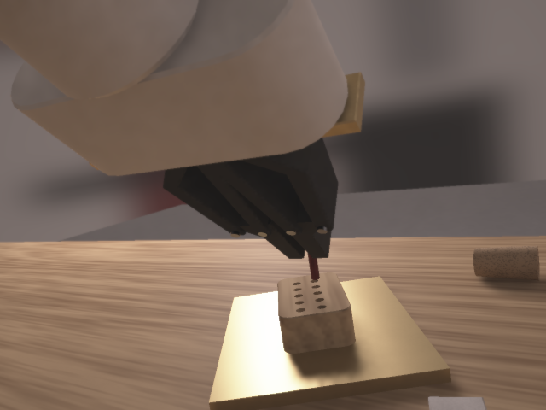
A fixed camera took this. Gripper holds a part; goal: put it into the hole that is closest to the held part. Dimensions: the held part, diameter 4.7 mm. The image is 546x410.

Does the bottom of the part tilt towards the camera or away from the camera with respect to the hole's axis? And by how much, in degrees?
Can't tell exactly from this view: somewhere between 8° towards and 20° away. I'd look again from closer, or from another side.
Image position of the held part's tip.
[315, 279]
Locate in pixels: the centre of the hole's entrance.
[317, 293]
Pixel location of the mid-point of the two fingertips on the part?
[310, 239]
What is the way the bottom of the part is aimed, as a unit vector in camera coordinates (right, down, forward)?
[0.15, 0.98, 0.14]
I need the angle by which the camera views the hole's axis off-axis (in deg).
70°
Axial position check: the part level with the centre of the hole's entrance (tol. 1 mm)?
No
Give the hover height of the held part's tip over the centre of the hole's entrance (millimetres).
8 mm
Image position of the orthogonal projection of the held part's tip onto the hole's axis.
[315, 279]
